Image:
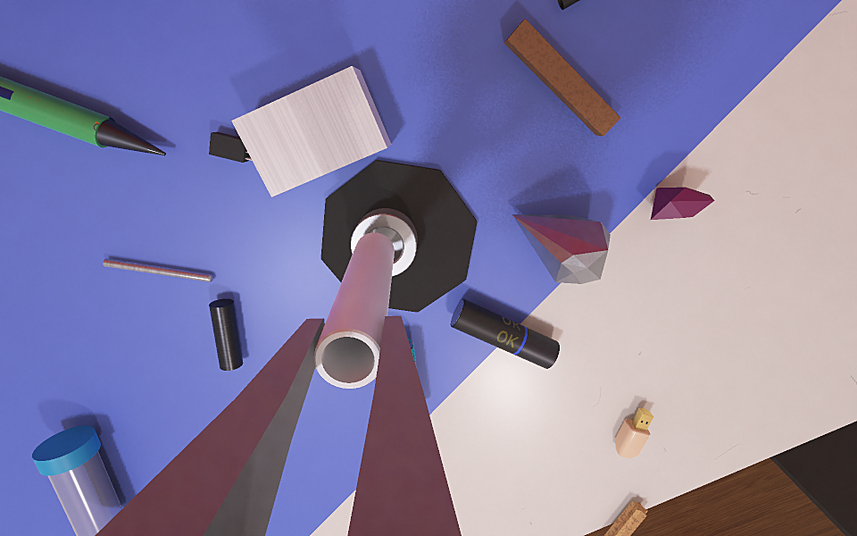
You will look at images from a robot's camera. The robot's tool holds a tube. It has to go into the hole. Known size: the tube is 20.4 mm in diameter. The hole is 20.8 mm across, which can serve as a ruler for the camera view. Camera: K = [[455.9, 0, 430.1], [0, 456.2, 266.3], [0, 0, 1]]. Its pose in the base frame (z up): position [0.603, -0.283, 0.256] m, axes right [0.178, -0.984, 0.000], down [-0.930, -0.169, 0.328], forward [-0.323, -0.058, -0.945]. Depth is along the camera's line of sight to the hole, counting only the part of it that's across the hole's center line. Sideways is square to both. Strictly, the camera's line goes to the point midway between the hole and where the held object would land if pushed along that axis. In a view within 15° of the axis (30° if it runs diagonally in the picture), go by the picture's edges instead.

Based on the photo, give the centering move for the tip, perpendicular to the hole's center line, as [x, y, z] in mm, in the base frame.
[0.7, -3.6, 0.0]
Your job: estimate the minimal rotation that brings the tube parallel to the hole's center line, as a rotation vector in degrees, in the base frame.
[-2, 0, 0]
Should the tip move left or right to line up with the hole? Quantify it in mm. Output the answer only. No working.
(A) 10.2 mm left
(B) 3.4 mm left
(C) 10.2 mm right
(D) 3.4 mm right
D
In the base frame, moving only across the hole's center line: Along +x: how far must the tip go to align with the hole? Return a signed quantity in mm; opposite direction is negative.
0.7
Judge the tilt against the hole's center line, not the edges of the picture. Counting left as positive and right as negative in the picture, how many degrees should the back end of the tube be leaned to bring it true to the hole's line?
2°
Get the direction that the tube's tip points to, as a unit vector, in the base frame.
[0.00, 0.04, -1.00]
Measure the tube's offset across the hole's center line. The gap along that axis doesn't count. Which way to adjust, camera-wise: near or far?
Near.
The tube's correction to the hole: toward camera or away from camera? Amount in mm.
Toward camera, 1.4 mm.
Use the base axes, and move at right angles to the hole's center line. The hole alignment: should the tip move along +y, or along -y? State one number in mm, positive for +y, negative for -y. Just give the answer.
-3.6
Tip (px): [374, 251]
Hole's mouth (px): [383, 246]
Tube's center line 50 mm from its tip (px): [366, 287]
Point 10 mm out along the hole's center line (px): [381, 252]
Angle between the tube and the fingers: 0°
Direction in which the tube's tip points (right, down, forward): [-0.04, -0.33, 0.94]
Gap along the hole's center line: 8.9 mm
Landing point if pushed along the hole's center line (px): [376, 246]
